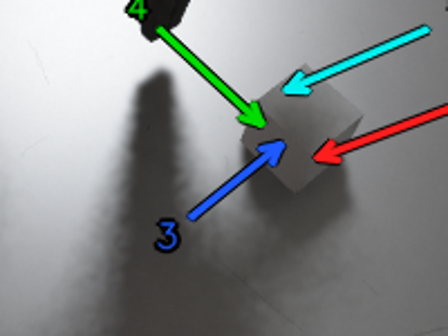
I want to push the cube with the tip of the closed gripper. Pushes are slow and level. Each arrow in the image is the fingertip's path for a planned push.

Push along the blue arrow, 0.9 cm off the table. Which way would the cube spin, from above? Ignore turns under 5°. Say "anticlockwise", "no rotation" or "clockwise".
no rotation
